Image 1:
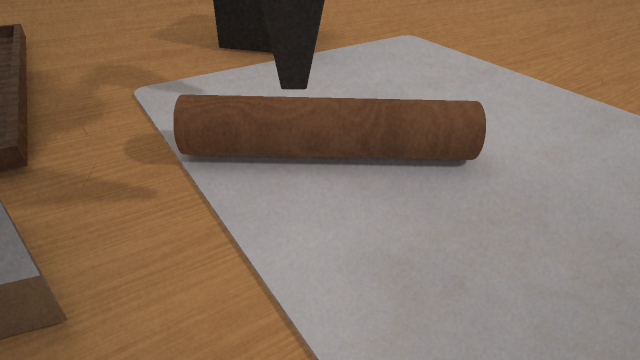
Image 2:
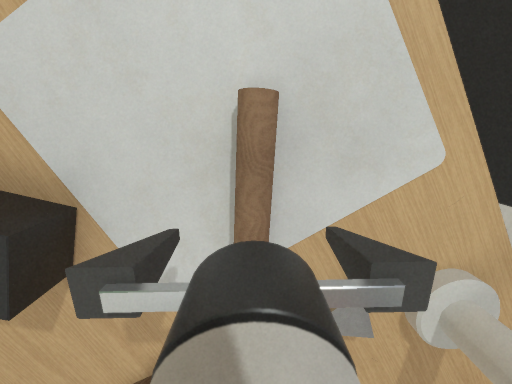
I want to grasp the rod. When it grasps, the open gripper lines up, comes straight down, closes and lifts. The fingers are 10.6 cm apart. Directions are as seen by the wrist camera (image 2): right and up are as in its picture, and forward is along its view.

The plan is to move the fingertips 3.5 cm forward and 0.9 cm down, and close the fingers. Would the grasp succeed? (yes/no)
no

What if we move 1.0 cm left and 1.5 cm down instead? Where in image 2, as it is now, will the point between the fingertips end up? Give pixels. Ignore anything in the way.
(239, 254)

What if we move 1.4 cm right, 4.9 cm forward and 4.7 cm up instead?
(268, 174)

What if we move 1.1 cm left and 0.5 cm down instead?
(238, 239)

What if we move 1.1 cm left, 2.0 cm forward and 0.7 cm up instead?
(239, 219)

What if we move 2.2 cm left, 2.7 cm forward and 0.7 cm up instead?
(227, 218)

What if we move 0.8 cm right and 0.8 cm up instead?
(263, 222)
